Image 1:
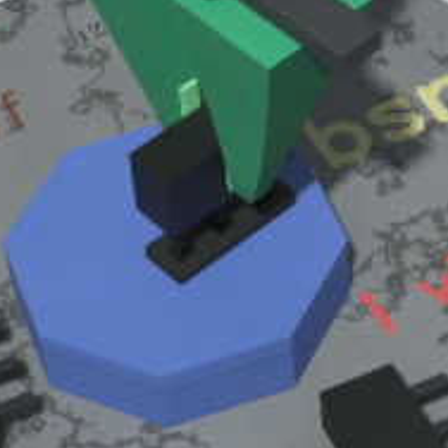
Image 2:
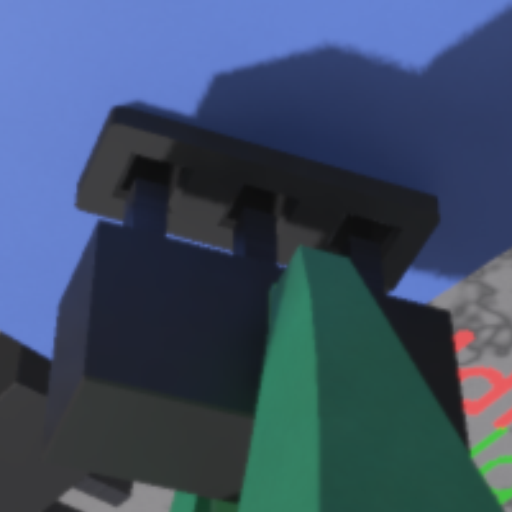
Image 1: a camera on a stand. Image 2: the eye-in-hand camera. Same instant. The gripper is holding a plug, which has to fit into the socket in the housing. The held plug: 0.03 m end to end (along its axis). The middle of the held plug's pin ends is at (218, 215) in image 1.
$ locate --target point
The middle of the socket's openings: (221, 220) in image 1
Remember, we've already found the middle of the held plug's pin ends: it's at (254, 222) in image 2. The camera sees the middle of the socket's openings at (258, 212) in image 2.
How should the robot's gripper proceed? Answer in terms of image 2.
It's lined up and straight, so slide it straight in.
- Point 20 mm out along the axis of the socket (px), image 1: (214, 161)
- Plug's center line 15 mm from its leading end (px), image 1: (213, 171)
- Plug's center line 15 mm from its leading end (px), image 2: (255, 335)
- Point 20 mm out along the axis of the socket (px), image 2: (259, 363)
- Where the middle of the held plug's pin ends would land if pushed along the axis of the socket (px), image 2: (254, 210)
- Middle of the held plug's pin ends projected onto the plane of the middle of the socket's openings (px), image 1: (218, 221)
